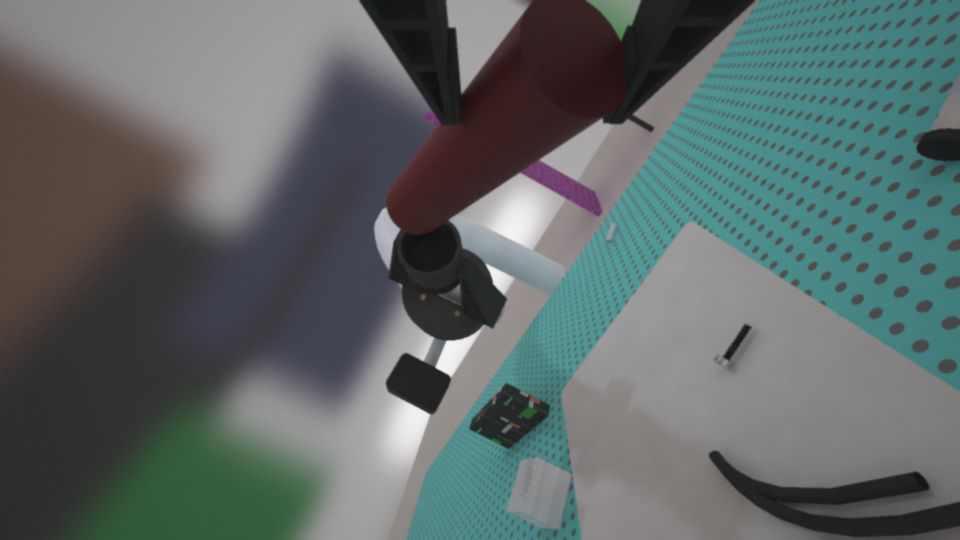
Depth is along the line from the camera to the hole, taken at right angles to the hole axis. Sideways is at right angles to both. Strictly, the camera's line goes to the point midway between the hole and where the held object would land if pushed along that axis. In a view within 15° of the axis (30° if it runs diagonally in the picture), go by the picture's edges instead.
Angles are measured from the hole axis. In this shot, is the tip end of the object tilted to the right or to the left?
It's tilted to the left.

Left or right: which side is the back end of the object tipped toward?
Right

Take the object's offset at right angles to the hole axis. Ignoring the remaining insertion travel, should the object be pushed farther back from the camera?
No.

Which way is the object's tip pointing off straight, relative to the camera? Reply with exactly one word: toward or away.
away

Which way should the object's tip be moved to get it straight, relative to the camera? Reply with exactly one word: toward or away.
toward

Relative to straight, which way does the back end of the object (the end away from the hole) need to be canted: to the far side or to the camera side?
Far side
